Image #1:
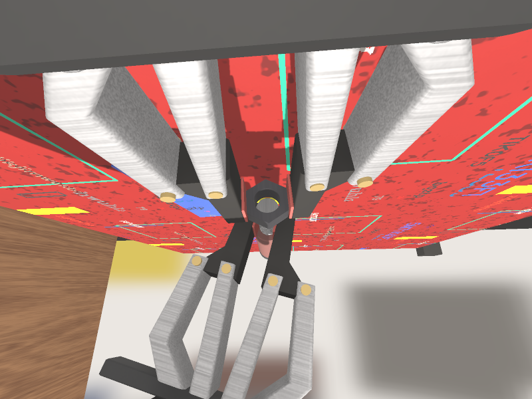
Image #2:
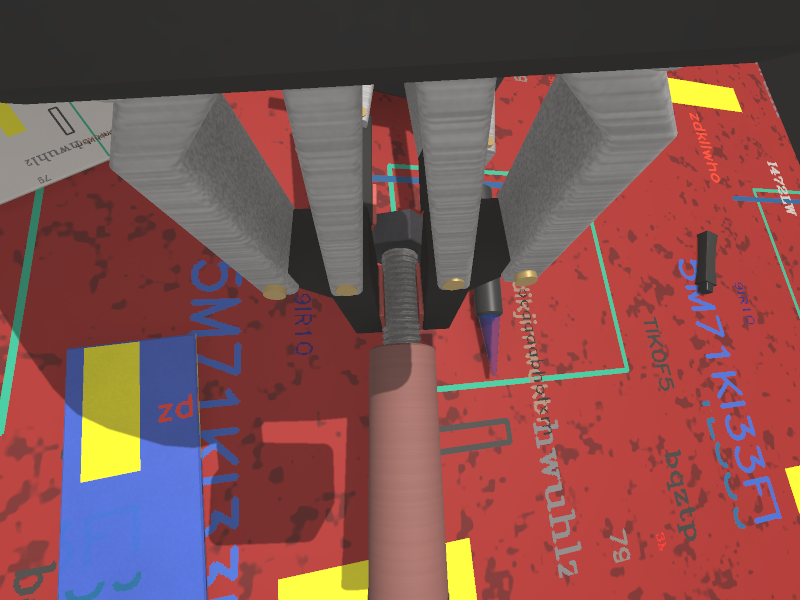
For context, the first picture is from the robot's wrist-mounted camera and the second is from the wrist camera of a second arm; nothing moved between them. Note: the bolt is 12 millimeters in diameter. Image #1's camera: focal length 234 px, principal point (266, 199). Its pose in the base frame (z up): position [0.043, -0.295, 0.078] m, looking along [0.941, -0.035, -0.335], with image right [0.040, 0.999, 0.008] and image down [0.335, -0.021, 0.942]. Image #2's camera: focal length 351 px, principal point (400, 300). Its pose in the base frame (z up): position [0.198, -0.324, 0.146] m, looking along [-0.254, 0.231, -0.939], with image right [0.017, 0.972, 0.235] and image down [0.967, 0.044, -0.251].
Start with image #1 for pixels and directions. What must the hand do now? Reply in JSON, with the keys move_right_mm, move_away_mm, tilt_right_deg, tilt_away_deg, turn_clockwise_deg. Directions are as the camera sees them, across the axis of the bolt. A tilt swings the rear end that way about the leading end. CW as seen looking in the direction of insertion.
{"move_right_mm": 0.0, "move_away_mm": 0.1, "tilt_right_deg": 0, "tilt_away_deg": 0, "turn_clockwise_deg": 0}
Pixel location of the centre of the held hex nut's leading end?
(267, 208)
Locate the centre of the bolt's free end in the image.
(267, 208)
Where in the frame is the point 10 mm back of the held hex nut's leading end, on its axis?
(267, 200)
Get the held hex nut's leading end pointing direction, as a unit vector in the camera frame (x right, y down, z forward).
[0.03, 0.40, 0.92]
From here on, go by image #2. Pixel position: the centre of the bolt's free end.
(399, 255)
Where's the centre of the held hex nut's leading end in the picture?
(399, 254)
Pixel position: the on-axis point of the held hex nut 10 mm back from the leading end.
(399, 227)
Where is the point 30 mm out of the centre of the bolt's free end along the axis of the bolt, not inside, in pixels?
(397, 178)
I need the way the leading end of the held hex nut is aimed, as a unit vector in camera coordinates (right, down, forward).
[0.02, 0.95, -0.32]
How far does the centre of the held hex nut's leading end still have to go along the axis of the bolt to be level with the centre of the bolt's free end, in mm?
0.2 mm
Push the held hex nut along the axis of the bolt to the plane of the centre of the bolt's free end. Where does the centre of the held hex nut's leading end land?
(399, 255)
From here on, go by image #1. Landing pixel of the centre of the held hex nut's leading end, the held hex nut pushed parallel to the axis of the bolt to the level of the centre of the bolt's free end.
(267, 208)
